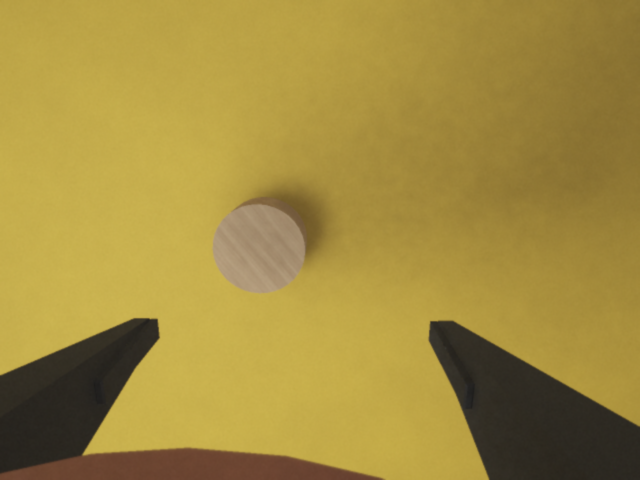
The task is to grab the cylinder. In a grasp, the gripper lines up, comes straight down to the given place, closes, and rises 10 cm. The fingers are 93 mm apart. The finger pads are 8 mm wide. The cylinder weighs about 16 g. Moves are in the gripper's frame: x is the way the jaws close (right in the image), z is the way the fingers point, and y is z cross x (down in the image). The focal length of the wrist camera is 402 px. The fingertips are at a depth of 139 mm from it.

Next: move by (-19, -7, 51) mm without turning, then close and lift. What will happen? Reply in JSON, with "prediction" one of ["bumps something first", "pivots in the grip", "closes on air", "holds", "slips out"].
{"prediction": "holds"}

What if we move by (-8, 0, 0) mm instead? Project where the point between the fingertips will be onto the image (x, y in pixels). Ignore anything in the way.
(269, 328)

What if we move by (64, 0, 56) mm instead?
(435, 275)

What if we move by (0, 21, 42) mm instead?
(301, 327)

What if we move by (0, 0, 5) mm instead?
(294, 322)
